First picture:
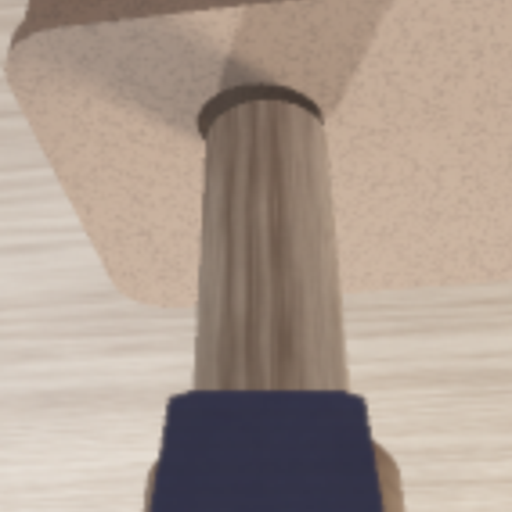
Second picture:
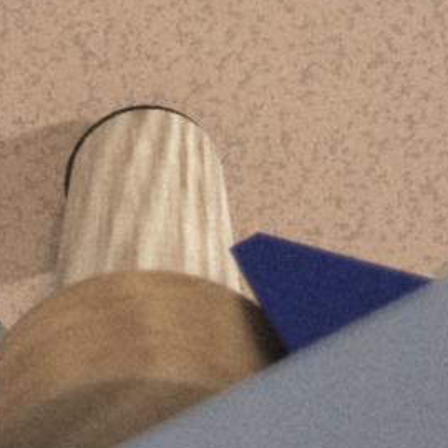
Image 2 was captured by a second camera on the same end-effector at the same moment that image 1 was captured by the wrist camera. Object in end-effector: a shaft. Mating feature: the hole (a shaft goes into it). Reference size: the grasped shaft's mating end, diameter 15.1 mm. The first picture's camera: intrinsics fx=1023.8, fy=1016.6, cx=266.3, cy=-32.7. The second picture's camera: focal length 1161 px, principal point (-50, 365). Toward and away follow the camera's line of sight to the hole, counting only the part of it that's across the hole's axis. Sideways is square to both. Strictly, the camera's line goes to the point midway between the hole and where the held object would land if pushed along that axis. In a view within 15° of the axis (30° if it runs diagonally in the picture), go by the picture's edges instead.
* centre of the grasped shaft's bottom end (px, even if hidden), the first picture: (266, 134)
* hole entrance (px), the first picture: (260, 124)
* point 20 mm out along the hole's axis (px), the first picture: (259, 266)
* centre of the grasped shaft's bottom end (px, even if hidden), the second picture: (146, 174)
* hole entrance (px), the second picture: (141, 181)
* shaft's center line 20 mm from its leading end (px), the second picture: (145, 258)
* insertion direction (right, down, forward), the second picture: [0.00, -0.44, 0.90]
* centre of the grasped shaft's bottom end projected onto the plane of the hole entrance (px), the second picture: (144, 171)
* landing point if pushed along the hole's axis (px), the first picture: (266, 128)
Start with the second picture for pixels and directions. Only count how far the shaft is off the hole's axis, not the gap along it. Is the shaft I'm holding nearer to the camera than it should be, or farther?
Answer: It's nearer than it should be.
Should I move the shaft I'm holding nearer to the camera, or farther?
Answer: I should move it farther.
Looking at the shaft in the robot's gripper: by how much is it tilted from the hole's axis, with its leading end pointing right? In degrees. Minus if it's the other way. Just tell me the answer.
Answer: 9
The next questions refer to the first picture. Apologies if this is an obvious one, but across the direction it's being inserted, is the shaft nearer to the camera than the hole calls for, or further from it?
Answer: further
